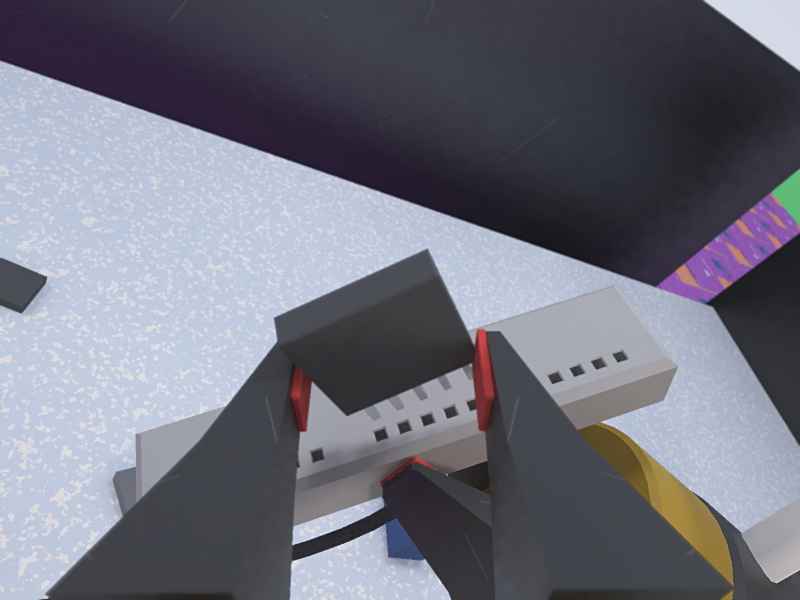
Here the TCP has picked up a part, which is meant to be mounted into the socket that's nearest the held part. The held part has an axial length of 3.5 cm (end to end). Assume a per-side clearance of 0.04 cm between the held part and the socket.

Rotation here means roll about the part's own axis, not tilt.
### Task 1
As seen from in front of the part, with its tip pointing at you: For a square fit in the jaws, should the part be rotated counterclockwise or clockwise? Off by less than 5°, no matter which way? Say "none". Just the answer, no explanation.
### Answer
Counterclockwise
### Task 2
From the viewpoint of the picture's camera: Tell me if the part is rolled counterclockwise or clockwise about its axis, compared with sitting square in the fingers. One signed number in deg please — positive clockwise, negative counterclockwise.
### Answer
-15
